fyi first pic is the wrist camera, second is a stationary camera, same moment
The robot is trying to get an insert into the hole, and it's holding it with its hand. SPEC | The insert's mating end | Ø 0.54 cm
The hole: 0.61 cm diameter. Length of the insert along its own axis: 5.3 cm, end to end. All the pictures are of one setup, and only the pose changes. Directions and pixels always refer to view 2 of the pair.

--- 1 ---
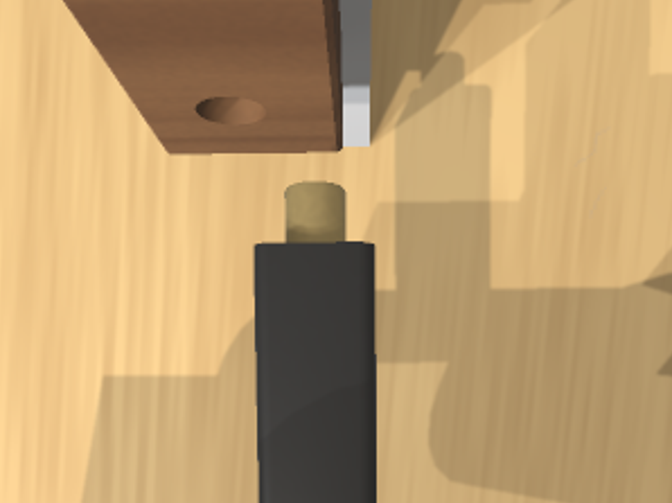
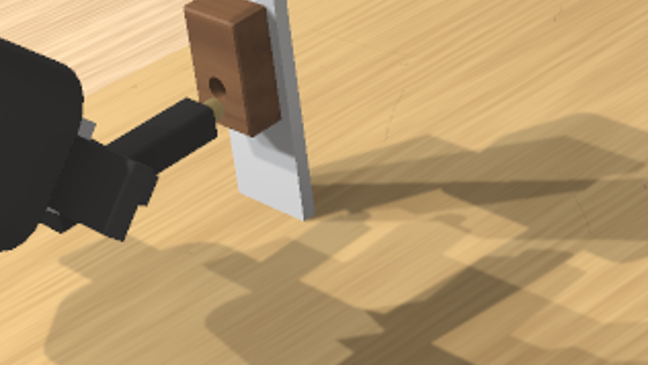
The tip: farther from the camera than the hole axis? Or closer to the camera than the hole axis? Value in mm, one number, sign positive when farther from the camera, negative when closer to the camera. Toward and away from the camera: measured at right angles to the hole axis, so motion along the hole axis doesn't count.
-6.2
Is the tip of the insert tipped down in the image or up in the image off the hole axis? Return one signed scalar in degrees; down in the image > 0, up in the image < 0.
0
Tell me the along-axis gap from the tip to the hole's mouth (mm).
6.9

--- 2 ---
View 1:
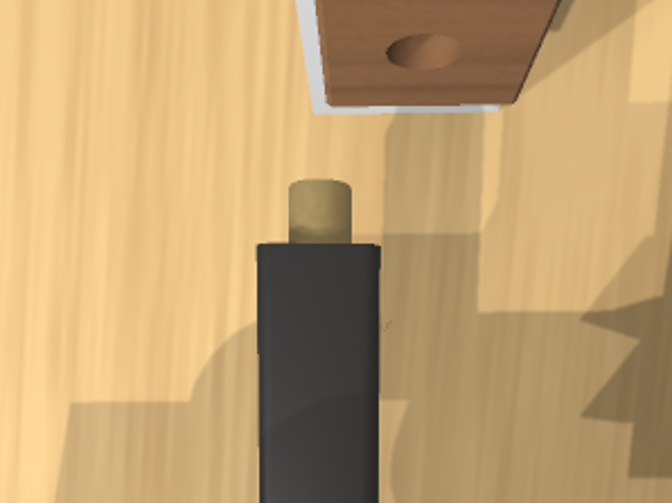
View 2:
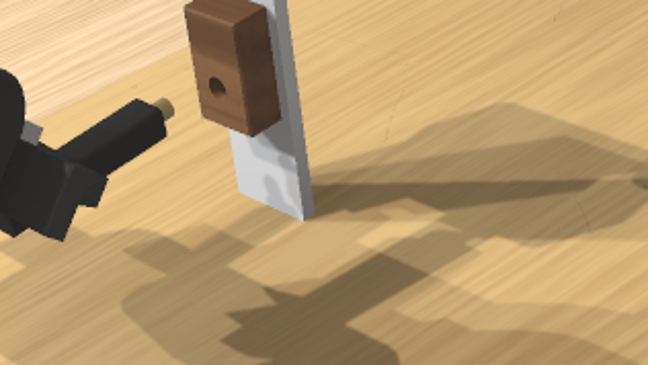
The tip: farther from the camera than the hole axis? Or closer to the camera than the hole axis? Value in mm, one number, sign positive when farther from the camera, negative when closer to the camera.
8.9
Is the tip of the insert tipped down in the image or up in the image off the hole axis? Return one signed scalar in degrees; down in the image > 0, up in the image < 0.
-2
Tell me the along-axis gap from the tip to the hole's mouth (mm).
9.4
